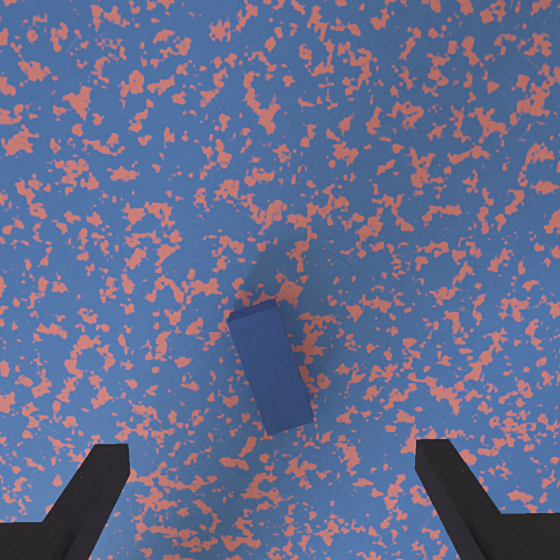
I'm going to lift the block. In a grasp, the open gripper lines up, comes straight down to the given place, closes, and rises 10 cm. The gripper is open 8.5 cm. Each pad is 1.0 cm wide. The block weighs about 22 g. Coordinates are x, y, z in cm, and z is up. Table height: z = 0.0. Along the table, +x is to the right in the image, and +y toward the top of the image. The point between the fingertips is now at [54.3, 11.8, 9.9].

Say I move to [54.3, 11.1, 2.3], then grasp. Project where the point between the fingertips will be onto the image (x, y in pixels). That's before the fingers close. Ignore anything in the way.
[273, 377]

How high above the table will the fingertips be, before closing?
2.3 cm

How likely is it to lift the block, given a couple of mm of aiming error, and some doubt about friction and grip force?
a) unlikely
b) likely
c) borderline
a

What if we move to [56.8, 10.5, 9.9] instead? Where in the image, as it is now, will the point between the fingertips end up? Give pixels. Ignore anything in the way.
[354, 494]

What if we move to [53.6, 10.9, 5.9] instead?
[253, 420]

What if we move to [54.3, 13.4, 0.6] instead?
[272, 318]

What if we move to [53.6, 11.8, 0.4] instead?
[257, 349]
